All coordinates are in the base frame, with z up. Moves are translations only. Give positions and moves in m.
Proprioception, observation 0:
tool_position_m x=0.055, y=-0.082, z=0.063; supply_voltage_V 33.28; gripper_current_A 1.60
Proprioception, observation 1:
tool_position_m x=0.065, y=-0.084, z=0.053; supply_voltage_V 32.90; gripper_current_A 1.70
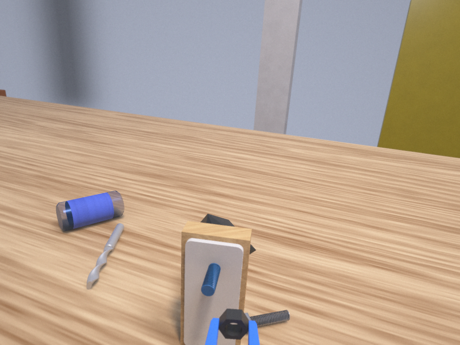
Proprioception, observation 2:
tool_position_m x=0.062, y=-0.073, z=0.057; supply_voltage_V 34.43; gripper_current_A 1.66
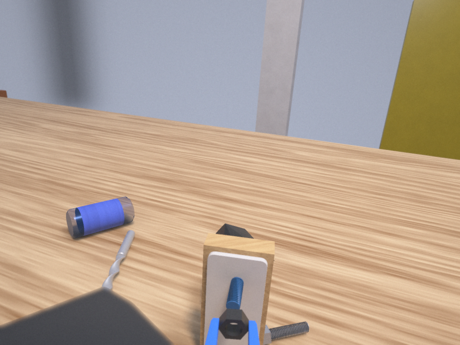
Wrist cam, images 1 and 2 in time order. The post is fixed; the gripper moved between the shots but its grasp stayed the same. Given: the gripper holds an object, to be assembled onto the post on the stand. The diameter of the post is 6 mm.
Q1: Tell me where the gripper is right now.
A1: x=0.062, y=-0.073, z=0.057
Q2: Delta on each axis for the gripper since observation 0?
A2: x=0.007, y=0.009, z=-0.006
